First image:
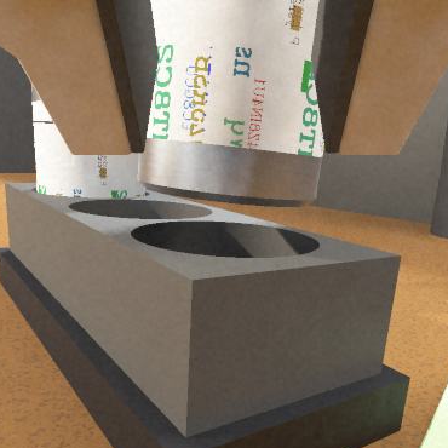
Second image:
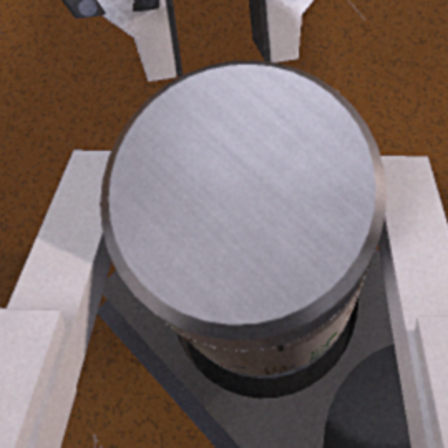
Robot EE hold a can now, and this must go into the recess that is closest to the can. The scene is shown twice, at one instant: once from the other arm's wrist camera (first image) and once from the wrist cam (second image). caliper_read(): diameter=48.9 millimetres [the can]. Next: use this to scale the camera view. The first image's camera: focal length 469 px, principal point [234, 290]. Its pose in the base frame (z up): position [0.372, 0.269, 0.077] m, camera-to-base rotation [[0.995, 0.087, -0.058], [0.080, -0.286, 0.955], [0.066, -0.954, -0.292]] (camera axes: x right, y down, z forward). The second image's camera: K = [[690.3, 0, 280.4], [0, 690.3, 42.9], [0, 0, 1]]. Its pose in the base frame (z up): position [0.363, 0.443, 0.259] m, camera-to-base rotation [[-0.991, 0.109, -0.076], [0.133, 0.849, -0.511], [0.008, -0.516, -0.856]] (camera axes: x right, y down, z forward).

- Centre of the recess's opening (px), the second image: [265, 294]

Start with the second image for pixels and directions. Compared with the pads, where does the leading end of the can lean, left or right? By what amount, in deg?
3° right
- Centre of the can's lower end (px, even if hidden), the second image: [265, 279]

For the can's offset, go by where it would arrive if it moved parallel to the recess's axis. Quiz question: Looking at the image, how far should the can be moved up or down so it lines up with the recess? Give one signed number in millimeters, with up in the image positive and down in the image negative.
-1.4 mm

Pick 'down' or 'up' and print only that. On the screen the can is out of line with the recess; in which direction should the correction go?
down
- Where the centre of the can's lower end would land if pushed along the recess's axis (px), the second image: [265, 288]
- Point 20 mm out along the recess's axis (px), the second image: [264, 278]
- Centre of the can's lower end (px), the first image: [226, 195]
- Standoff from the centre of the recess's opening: 11.8 mm
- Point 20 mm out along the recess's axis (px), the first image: [230, 164]

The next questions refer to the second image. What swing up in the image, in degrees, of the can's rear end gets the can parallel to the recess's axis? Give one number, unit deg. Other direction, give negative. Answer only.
1

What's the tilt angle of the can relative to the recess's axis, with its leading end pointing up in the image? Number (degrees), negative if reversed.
1
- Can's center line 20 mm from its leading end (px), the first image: [234, 118]

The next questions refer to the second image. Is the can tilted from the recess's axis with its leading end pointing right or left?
Right

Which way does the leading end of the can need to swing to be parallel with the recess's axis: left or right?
Left
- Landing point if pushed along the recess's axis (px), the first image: [224, 236]
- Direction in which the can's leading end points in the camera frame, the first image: [-0.11, 0.96, 0.27]
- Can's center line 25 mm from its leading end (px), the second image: [260, 259]
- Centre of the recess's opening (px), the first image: [225, 236]
